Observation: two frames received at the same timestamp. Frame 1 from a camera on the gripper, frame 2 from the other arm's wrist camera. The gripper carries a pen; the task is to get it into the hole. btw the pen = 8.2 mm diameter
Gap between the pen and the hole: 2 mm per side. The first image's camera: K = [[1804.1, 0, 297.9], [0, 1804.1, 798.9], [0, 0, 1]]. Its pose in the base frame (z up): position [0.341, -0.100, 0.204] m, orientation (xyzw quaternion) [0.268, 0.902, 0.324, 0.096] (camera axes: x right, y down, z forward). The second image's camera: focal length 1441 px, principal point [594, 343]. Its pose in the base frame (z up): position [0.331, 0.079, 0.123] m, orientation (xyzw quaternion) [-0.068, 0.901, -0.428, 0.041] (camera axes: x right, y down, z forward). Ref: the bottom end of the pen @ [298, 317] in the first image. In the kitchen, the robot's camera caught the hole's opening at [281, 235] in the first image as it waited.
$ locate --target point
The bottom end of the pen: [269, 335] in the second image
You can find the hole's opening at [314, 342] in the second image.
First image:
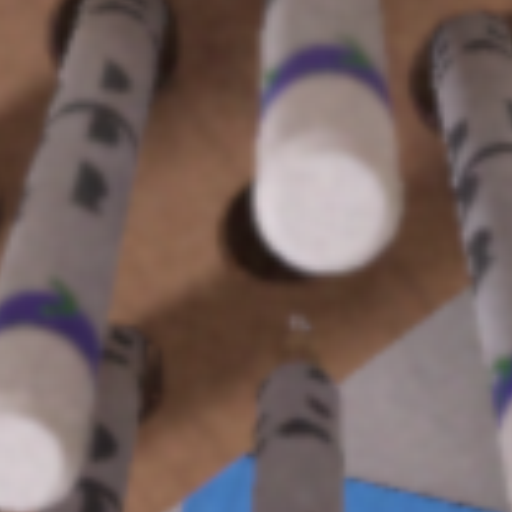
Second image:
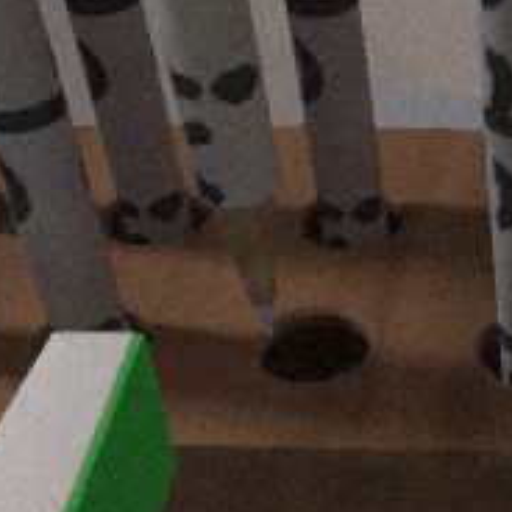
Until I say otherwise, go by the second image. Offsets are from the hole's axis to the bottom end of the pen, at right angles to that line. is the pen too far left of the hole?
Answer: yes
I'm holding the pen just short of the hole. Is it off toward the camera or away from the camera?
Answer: It's off toward the camera.
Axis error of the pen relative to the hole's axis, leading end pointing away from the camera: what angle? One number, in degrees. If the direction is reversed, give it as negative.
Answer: 0
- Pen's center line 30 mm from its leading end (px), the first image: [298, 460]
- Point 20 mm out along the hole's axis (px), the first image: [280, 319]
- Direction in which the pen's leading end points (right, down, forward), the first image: [0.00, -0.64, 0.77]
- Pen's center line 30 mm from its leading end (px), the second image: [218, 82]
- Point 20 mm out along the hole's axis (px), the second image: [287, 191]
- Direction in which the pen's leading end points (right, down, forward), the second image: [0.02, 0.78, 0.63]
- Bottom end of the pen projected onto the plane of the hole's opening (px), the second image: [278, 377]
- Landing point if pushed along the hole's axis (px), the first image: [298, 293]
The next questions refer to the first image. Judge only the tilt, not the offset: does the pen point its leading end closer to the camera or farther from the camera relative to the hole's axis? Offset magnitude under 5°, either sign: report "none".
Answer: none
